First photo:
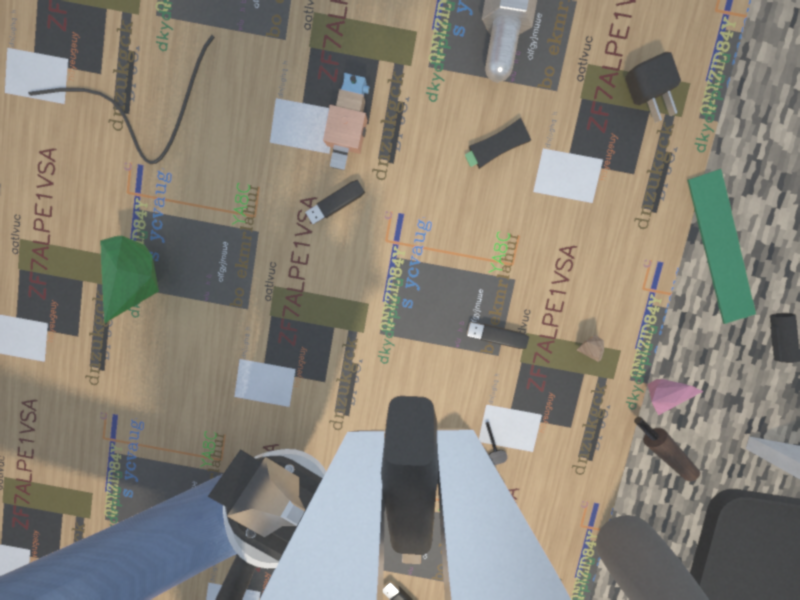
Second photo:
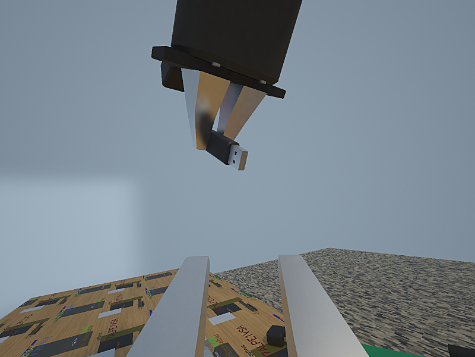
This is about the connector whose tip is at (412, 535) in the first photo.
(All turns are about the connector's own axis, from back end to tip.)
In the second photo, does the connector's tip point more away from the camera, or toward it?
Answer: Toward

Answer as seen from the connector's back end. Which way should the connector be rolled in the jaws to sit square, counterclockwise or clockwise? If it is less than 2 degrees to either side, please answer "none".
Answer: Counterclockwise

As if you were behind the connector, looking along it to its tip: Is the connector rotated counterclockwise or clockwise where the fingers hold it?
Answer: Clockwise

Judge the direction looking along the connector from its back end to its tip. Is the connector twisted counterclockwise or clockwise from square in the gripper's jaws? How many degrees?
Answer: Clockwise, 4 degrees
